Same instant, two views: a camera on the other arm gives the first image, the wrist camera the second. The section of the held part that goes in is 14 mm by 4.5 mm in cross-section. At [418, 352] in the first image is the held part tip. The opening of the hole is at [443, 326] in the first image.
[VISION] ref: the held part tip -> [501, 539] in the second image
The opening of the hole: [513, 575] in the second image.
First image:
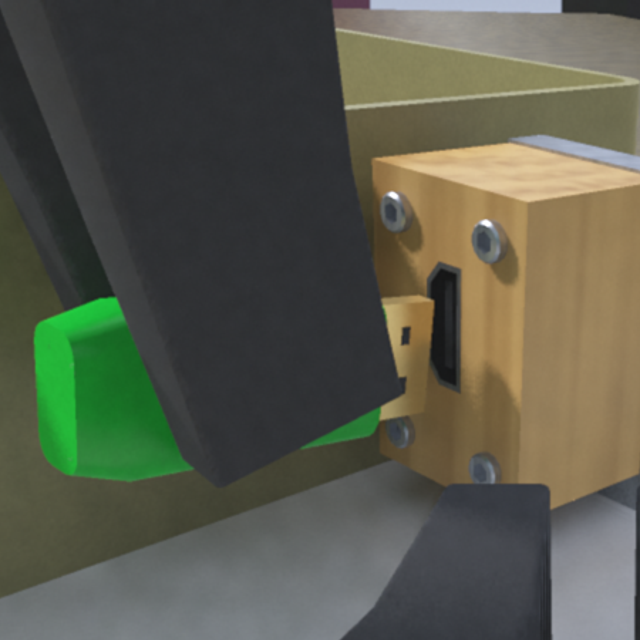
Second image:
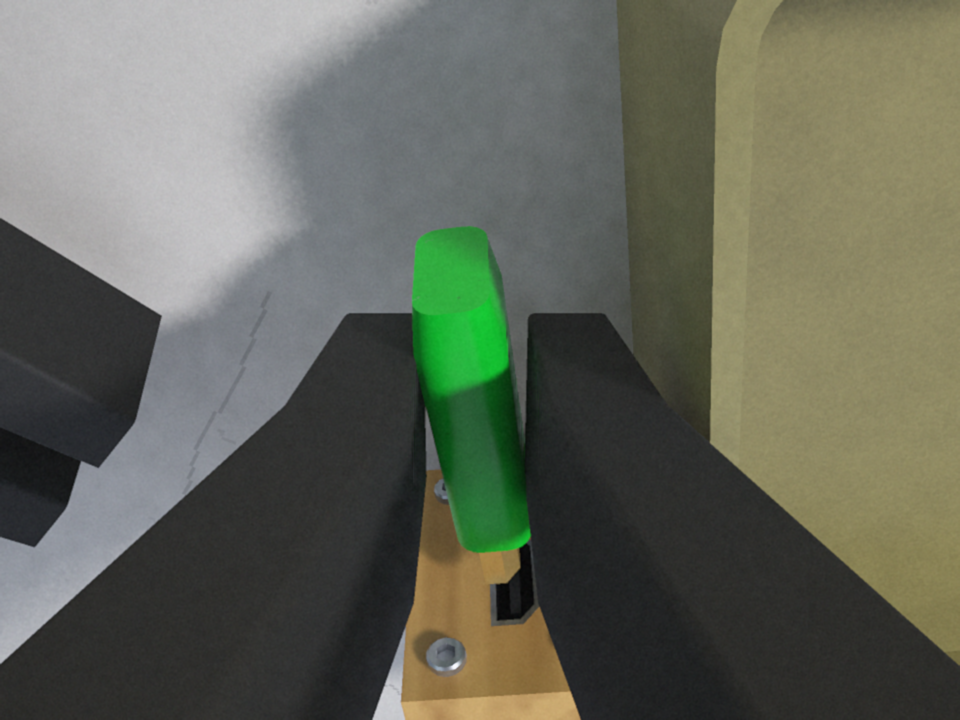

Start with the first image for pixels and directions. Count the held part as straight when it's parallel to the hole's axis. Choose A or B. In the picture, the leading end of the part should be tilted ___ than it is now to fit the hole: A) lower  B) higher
B

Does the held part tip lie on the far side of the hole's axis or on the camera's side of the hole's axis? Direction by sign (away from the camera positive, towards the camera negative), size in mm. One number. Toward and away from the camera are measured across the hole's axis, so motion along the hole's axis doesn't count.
-0.2

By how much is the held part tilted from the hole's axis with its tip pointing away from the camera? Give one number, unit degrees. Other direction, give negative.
4

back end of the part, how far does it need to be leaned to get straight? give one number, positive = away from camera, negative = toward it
+4°

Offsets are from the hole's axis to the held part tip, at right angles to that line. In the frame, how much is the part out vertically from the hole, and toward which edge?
2.4 mm, toward the bottom edge

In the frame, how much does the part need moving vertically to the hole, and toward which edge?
2.4 mm, toward the top edge

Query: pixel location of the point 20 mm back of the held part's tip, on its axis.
[281, 370]

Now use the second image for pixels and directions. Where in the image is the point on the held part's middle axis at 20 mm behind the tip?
[483, 439]

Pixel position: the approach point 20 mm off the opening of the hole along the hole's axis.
[501, 467]

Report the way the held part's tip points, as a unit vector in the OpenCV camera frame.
[0.13, 0.73, 0.67]

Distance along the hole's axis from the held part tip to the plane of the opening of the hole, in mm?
5.1 mm

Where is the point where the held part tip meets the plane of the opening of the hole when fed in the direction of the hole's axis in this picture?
[504, 564]

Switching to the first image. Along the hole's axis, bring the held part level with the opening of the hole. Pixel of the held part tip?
[449, 344]

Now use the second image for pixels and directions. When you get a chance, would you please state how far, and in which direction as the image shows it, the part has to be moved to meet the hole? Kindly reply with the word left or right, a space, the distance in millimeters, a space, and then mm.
right 1.0 mm

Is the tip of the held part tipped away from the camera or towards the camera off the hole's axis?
away

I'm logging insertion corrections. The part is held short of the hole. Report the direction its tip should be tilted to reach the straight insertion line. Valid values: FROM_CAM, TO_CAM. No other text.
TO_CAM
